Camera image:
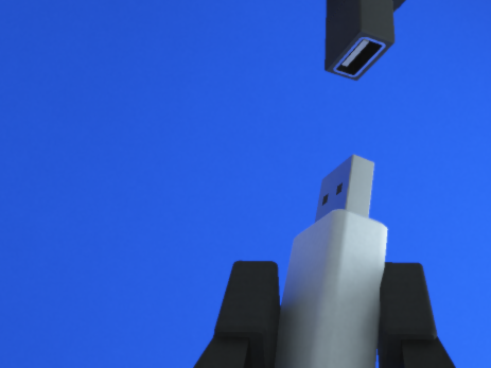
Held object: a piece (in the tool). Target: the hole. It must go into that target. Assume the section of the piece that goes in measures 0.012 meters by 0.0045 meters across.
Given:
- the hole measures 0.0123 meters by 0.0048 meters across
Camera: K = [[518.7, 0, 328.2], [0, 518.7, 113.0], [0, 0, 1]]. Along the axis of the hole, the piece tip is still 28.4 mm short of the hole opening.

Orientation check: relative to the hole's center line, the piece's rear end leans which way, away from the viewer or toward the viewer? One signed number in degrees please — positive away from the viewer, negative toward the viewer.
-5
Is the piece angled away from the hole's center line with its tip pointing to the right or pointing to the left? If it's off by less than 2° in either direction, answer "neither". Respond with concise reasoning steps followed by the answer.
Tip at (347, 170)
30 mm back along its center line: (322, 344)
If it were straight, that would be at (347, 350)
The difference has a component of 24.9 px to the left
At about 6.65 px/mm, that's 24.9 / 6.65 = 3.7 mm
Its rear end leans asin(3.7 / 30) = 7° that way, so its tip points to the right
=> right
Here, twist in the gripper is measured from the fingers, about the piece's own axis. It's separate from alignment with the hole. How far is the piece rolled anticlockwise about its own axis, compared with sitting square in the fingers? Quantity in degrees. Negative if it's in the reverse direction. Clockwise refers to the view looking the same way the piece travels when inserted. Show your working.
Across its tip, its midline runs from (336, 166) to (357, 174)
Square in the fingers, that would run from (335, 169) to (359, 172)
So it's rolled about 29° clockwise
=> -29
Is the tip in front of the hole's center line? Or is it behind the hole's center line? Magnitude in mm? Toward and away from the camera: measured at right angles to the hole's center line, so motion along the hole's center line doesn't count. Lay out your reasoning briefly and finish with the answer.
Tip at (347, 170), hole at (358, 57)
Gap along the axis ≈ 28.4 mm
Pushed straight in, it lands at (347, 48)
Its miss has a component of 9.7 px toward the viewer
Scale that way ≈ 2.91 px/mm
Offset = 9.7 / 2.91 = 3.3 mm
=> 3.3 mm in front
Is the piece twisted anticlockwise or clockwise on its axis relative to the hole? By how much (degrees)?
0°
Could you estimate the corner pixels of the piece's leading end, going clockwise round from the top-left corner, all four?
(321, 178), (353, 152), (375, 161), (342, 186)
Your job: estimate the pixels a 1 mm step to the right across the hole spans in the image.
4.6
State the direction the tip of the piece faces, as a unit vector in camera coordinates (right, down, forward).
[0.14, -0.80, 0.59]
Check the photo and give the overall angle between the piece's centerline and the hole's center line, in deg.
9
